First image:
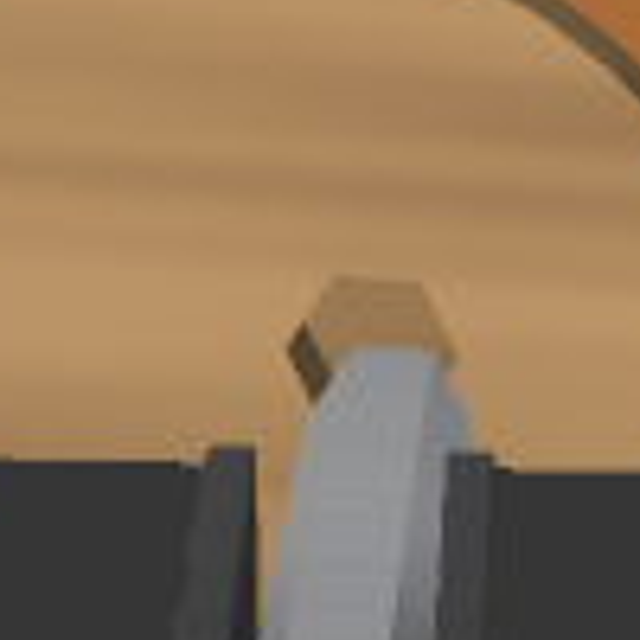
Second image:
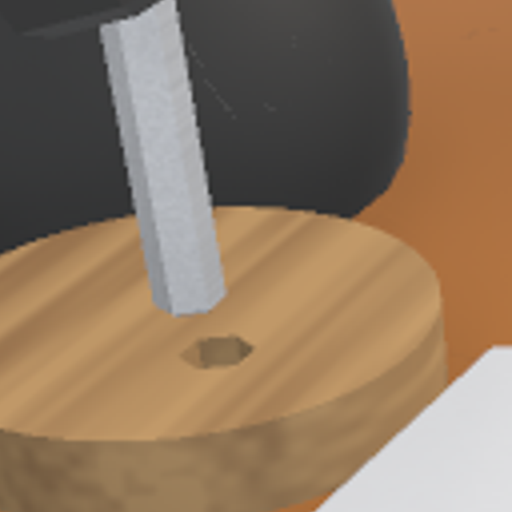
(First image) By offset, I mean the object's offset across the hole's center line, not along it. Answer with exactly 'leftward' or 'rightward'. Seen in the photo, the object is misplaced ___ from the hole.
rightward
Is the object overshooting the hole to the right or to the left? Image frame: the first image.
right
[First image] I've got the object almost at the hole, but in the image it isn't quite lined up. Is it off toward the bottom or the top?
bottom
